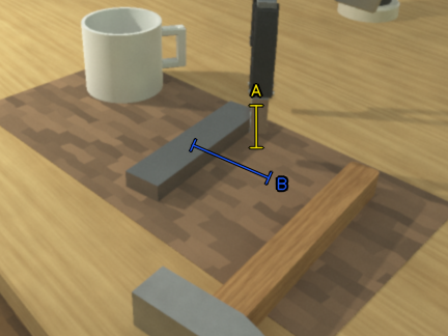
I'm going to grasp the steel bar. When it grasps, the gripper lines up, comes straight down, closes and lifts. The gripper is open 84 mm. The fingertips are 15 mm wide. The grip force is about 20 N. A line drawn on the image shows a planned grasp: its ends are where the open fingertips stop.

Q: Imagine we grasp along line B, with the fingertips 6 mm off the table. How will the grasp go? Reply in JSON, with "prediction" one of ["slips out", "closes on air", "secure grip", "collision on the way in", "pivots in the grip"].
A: {"prediction": "collision on the way in"}
